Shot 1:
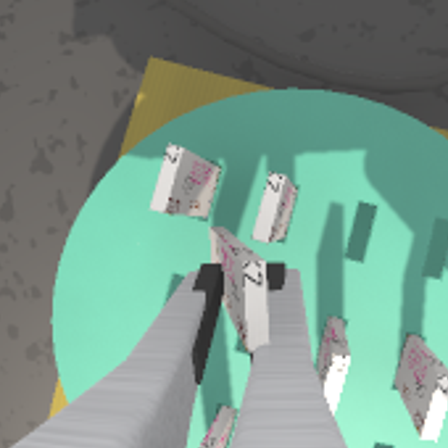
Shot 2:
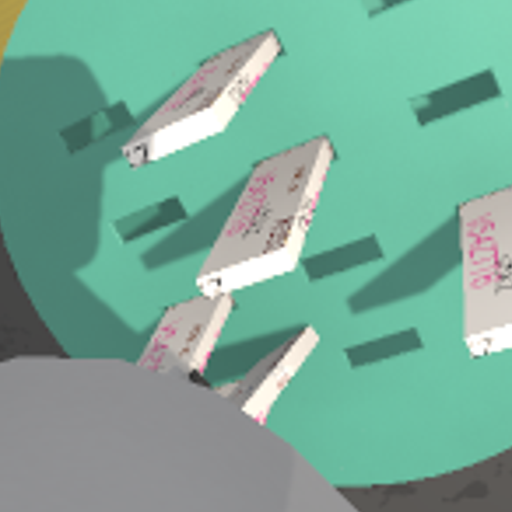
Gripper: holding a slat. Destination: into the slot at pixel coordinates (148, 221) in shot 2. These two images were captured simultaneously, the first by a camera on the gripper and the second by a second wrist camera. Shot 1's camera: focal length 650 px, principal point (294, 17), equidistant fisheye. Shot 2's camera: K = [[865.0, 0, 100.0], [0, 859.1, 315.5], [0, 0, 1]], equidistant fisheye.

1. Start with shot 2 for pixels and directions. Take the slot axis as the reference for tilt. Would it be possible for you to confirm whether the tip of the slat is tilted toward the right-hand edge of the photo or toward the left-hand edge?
It is tilted toward the right-hand edge.
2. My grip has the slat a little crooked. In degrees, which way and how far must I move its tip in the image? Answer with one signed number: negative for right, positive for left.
11°
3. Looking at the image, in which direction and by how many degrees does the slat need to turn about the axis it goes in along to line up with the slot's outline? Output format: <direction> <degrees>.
clockwise 17
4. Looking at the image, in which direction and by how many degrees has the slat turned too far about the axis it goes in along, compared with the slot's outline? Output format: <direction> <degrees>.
counterclockwise 17
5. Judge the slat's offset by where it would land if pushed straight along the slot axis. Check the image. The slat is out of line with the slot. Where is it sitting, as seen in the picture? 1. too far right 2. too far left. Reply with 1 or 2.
1
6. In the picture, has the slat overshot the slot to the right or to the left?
It has overshot to the right.
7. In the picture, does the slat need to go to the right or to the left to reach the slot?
It needs to go to the left.
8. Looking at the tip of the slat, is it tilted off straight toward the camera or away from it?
Away
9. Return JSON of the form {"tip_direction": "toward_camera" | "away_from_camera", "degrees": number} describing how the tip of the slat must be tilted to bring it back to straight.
{"tip_direction": "toward_camera", "degrees": 9}
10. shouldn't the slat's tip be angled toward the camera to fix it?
yes
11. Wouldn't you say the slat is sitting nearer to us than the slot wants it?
No
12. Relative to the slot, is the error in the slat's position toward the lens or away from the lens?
Away from the lens
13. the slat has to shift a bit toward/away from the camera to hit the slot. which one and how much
toward, 11.9 mm
